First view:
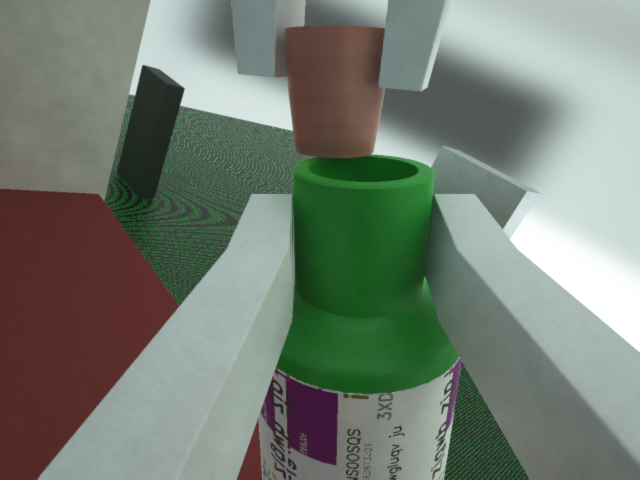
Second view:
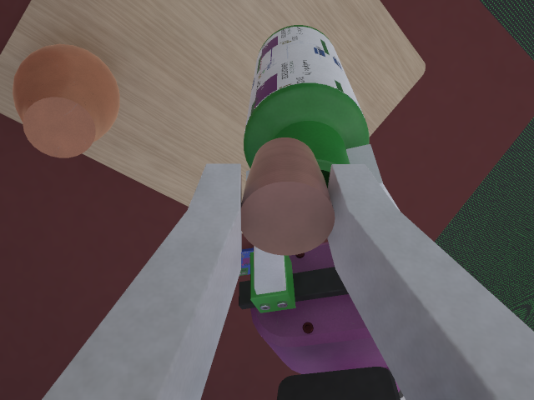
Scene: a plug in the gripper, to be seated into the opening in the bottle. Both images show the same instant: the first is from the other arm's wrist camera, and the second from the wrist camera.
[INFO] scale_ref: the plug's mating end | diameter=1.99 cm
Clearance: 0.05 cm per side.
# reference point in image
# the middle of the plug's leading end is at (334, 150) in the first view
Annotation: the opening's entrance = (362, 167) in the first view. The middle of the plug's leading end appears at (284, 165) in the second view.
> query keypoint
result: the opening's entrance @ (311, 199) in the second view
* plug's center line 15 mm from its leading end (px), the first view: (336, 77)
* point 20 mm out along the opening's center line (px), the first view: (367, 54)
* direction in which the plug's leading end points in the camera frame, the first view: [-0.01, 0.93, 0.36]
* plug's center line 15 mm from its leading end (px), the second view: (285, 197)
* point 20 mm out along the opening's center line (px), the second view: (317, 247)
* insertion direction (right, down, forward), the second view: [0.03, -0.60, 0.80]
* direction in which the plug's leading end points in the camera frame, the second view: [0.02, -0.58, 0.81]
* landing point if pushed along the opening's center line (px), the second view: (284, 164)
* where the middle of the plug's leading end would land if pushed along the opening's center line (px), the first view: (334, 153)
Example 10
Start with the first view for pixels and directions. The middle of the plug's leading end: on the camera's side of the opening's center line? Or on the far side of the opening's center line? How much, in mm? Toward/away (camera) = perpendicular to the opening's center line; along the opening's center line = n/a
13.2 mm to the far side
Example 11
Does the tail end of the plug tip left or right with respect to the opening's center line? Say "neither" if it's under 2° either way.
neither
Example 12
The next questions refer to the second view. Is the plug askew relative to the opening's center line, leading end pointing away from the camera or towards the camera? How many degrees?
1° away
